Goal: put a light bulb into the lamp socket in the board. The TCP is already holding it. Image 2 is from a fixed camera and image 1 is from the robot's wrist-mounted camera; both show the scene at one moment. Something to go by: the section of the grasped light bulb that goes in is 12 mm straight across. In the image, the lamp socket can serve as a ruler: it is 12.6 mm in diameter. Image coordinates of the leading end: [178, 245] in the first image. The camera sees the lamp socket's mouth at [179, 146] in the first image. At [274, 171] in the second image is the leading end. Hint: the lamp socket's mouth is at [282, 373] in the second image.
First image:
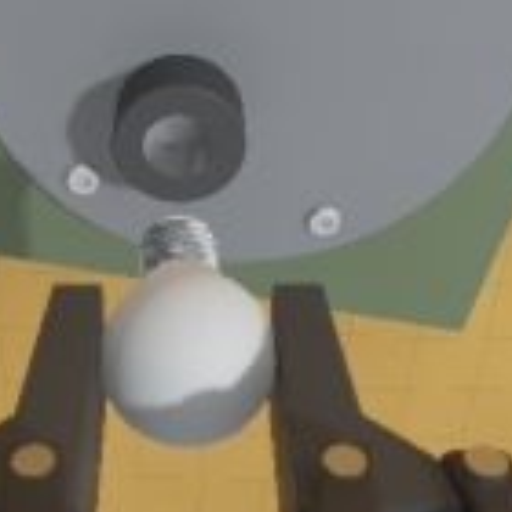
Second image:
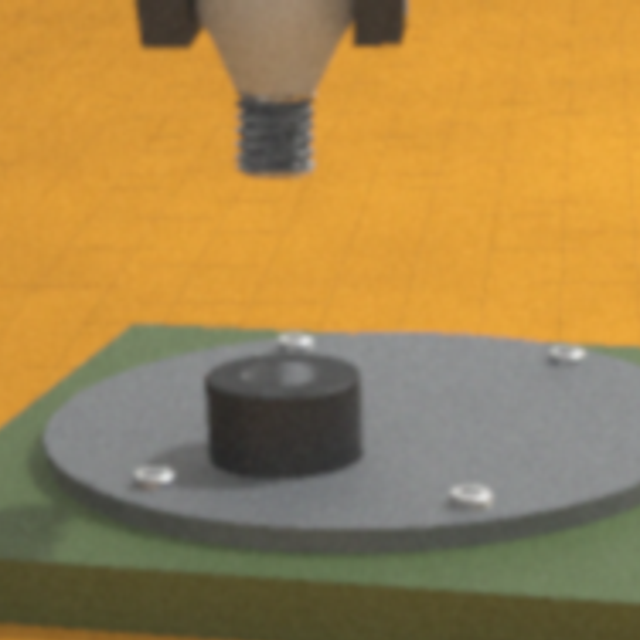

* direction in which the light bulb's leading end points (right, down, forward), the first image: [-0.05, -0.55, 0.83]
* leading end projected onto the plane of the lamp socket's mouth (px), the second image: [283, 373]
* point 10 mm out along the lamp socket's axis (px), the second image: [280, 309]
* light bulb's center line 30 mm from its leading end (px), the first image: [189, 375]
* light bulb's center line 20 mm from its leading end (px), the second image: [275, 31]
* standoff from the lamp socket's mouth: 30.8 mm
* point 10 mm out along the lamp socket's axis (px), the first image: [178, 175]
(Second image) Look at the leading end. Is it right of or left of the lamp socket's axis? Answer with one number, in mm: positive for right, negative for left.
0.0
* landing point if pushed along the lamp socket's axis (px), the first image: [179, 146]
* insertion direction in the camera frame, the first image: [0.00, -0.55, 0.83]
